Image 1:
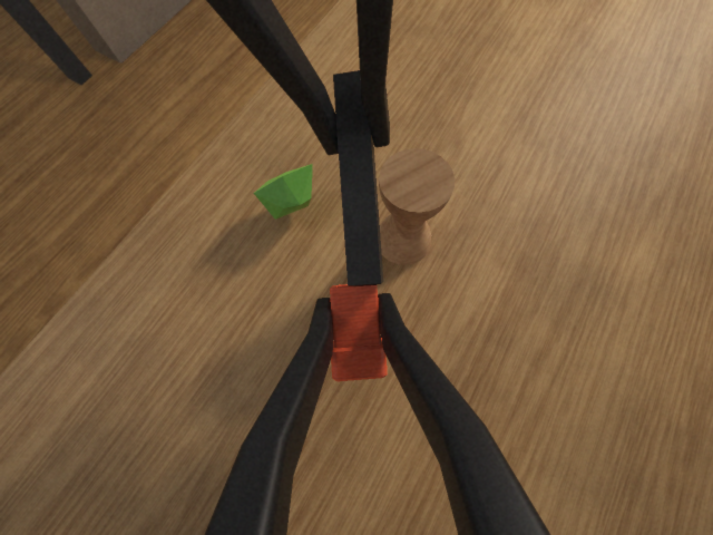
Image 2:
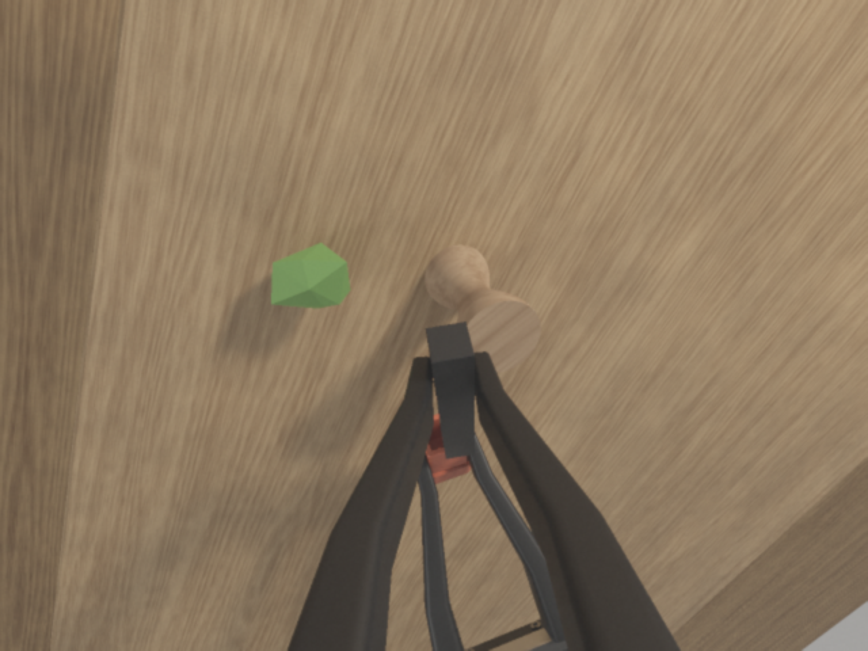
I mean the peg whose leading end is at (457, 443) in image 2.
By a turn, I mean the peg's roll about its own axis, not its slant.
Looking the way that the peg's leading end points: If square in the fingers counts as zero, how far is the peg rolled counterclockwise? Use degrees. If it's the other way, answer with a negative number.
6
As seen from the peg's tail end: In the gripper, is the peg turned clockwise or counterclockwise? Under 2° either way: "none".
Counterclockwise
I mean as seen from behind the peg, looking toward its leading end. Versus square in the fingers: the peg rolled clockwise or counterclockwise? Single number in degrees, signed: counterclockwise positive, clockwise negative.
6
